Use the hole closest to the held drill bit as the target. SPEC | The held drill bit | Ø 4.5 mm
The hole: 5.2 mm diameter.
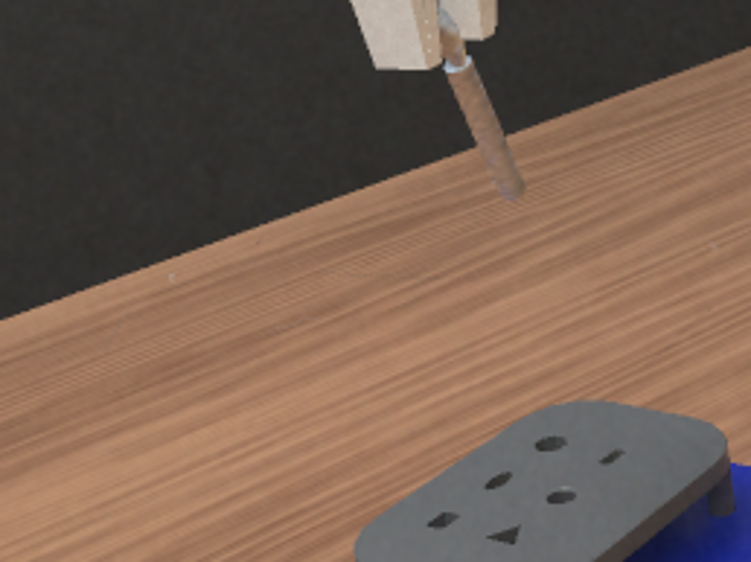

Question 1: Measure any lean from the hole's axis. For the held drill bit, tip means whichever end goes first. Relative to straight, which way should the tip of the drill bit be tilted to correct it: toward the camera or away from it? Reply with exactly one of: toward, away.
toward

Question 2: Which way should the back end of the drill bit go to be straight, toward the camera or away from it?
Away from the camera, by 16°.

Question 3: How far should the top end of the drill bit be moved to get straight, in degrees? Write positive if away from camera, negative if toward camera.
+16°

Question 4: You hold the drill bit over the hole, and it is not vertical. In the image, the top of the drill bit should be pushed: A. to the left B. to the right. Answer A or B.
B

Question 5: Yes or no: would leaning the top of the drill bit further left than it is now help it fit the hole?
no

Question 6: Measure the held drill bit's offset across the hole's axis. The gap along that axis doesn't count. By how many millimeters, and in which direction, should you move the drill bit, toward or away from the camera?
4.3 mm away from the camera

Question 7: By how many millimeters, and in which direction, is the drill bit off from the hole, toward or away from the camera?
4.3 mm toward the camera

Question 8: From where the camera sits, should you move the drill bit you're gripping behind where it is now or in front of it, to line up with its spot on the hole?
Behind
